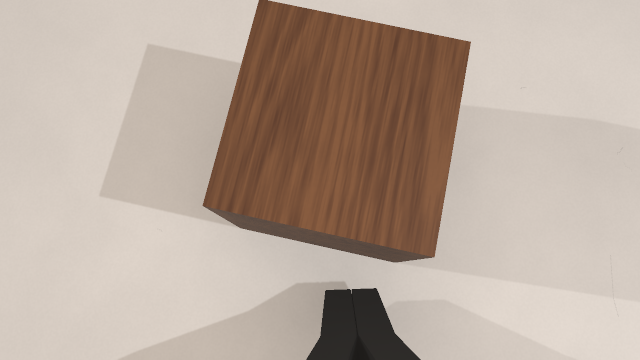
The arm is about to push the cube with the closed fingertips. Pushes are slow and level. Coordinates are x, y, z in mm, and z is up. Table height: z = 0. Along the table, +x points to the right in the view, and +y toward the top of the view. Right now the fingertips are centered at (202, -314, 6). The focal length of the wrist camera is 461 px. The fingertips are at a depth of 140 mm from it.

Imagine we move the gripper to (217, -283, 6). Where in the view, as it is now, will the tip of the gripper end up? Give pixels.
(395, 216)

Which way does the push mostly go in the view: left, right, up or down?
up

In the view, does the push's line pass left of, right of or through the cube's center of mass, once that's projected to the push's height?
Right of it

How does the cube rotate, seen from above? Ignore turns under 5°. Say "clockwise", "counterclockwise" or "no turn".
counterclockwise
